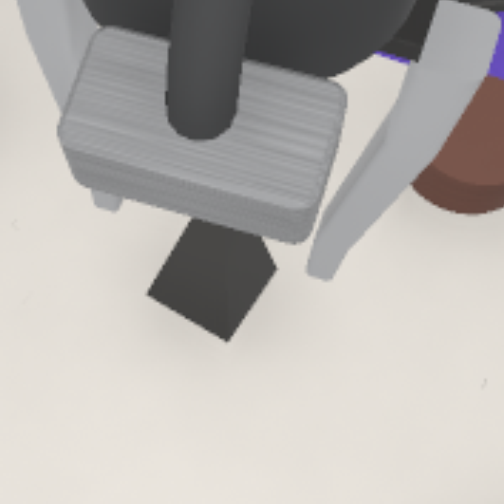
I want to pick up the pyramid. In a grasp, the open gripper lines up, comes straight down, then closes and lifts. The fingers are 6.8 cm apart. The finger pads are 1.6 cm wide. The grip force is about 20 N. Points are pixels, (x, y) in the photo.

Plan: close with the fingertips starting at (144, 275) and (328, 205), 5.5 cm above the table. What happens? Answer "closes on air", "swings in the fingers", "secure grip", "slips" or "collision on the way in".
slips
